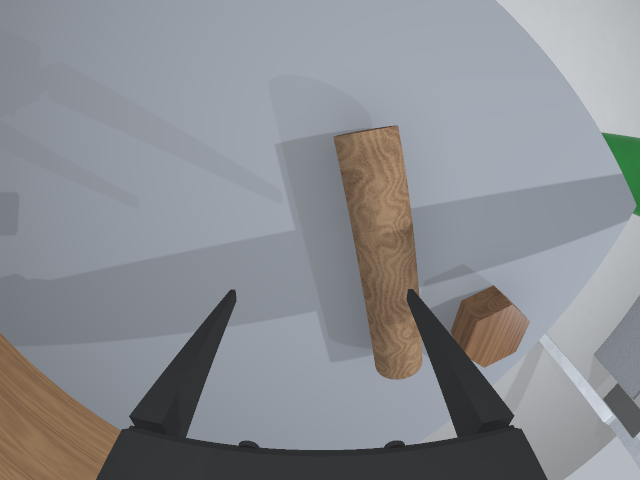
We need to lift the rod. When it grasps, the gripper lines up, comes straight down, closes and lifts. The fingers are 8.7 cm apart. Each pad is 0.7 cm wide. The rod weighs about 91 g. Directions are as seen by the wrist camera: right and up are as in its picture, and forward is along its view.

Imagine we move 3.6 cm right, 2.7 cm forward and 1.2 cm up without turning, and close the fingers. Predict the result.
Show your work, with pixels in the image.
Open fingertips: (309, 267) and (451, 265)
Their height above the table: 2.1 cm
Way in: clear.
The fingers overlap it by 1.4 cm from their tips.
Width at the pads: 3.5 cm
Once gripped, the pads press on it about 15° from head-on.
Weight: about 91 g
Center of mass: (388, 266), 0.2 cm horizontally from the middle of where it's gripped
The pads can hold that.
Answer: It's held firmly, and lifts cleanly.
